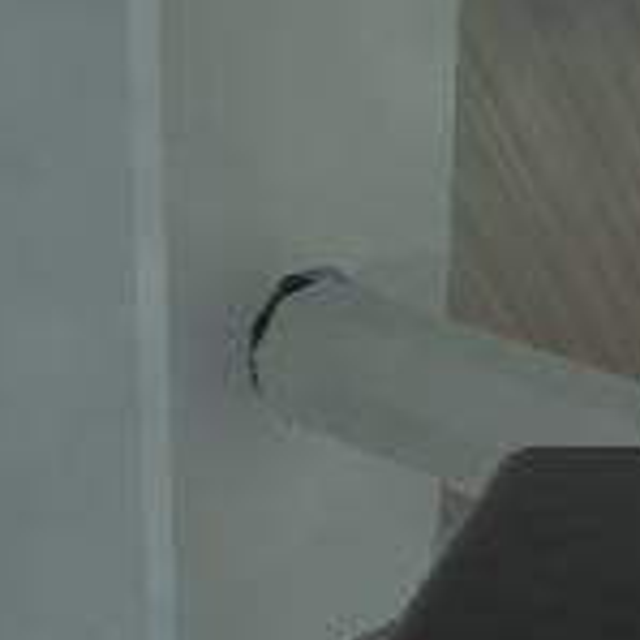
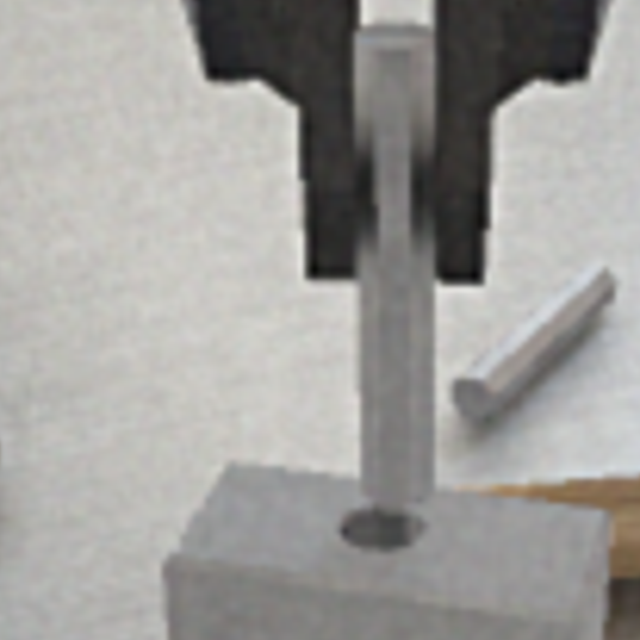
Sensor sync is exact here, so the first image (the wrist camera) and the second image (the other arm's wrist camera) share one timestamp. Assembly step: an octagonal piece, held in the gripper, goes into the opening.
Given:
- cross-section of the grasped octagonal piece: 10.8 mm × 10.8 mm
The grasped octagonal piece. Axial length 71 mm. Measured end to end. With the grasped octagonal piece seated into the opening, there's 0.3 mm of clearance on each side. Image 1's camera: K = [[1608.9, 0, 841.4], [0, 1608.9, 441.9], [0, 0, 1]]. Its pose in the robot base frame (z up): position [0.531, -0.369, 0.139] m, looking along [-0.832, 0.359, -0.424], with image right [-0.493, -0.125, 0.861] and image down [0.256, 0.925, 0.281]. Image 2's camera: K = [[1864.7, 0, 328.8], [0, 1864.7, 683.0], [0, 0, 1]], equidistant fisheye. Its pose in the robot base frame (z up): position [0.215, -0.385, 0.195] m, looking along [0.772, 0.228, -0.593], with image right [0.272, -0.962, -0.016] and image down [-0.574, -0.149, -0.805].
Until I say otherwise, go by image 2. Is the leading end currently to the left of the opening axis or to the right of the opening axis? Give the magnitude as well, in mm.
2.4 mm right
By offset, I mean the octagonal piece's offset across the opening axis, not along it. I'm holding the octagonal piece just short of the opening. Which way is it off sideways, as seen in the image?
Right.
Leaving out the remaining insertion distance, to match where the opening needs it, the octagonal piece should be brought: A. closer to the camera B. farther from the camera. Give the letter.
A
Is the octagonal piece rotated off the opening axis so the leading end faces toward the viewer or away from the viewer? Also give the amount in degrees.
1 degree toward
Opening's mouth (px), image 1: (316, 342)
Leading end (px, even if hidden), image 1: (310, 351)
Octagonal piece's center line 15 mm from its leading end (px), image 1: (462, 408)
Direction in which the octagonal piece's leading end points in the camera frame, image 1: [-0.86, -0.29, 0.43]
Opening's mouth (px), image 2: (381, 527)
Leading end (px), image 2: (397, 490)
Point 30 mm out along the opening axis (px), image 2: (380, 347)
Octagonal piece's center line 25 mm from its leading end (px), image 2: (396, 340)
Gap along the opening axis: 4.1 mm
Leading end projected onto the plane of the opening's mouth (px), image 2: (397, 513)
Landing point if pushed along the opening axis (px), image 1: (271, 337)
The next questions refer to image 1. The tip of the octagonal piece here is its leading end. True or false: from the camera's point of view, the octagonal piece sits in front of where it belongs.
True
